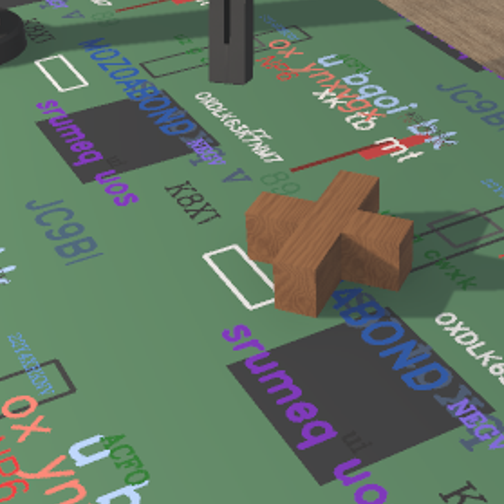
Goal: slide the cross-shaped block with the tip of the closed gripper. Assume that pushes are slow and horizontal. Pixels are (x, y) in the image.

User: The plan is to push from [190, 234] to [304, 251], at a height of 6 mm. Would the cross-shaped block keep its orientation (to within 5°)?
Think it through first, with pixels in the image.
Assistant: In the image, it goes mostly right.
The center of mass is at [329, 240]. Projected to the push's height, it's at [329, 254].
The push's line passes through the center of mass.
Pushing right, through the center of mass, slides it with almost no turn.
Answer: Yes
